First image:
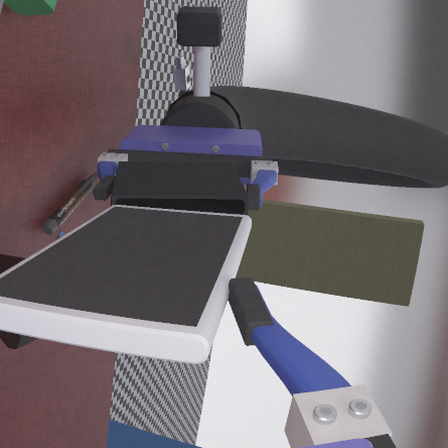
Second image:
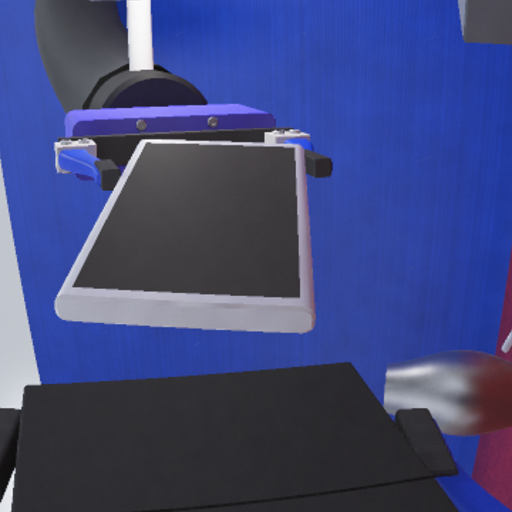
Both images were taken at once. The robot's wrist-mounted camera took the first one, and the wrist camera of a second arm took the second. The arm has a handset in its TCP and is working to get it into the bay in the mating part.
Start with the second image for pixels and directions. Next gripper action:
Tilt the handset's tail end 16 deg left and 4 deg to the far side, pivoting on its tip. Move the handset 3.6 mm left and 5.6 mm to the far side. Then push it straight in.
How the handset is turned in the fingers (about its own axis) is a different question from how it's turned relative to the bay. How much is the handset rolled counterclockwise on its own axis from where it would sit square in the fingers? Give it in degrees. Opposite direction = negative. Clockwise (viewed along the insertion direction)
-2
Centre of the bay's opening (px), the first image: (180, 207)
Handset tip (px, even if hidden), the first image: (179, 218)
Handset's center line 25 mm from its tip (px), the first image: (167, 231)
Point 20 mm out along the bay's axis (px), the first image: (182, 221)
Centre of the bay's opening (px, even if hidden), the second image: (191, 400)
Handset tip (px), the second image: (182, 316)
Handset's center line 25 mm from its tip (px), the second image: (192, 270)
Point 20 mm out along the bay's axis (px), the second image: (180, 360)
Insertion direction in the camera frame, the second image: [0.16, 0.25, -0.95]
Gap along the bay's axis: 32.2 mm
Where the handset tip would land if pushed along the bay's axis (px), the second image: (201, 374)
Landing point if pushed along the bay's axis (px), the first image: (176, 195)
